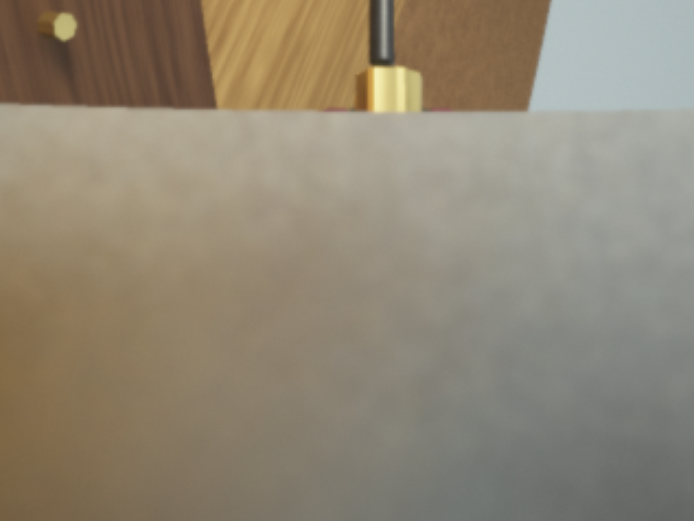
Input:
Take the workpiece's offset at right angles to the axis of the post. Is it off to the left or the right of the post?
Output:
right
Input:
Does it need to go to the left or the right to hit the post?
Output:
left
